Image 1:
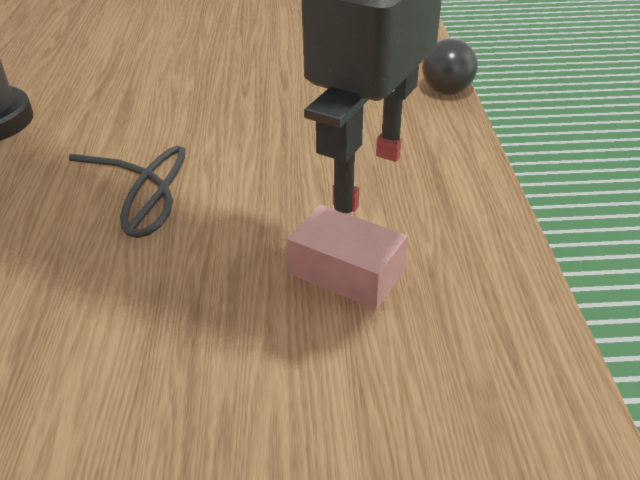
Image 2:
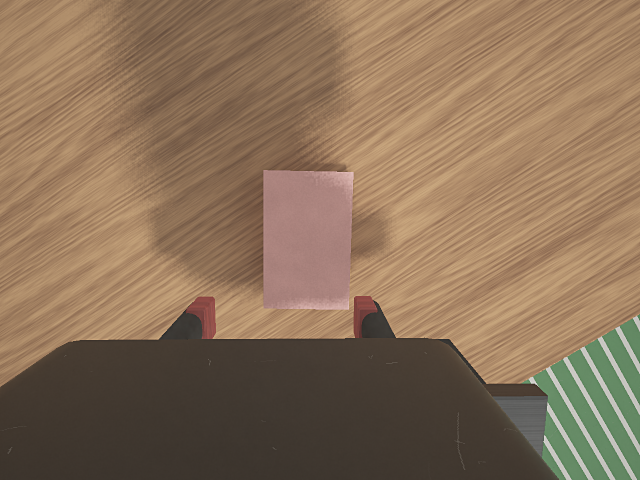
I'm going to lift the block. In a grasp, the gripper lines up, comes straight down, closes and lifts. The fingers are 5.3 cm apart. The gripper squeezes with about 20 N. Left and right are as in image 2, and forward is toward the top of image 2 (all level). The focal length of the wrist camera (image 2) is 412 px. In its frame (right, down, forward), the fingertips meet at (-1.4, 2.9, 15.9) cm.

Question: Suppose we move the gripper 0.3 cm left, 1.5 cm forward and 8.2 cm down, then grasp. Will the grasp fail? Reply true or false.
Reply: true
